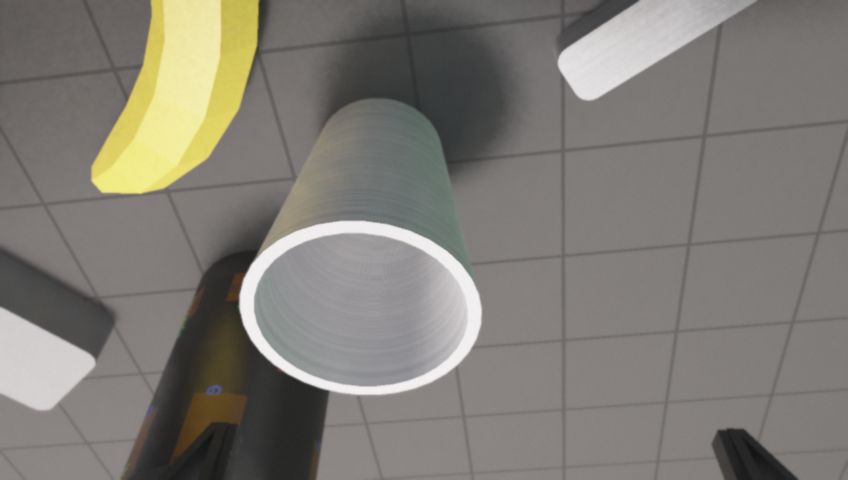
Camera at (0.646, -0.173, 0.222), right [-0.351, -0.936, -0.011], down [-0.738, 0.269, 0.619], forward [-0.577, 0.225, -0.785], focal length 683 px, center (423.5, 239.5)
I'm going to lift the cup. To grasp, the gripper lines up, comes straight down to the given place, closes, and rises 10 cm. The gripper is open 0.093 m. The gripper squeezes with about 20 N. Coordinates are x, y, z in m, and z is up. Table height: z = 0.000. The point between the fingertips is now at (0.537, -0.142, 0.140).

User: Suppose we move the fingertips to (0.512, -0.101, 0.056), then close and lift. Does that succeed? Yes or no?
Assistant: Yes

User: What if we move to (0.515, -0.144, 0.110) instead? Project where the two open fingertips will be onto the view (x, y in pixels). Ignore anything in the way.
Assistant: (319, 379) and (693, 384)

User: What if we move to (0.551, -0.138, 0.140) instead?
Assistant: (184, 388) and (685, 394)
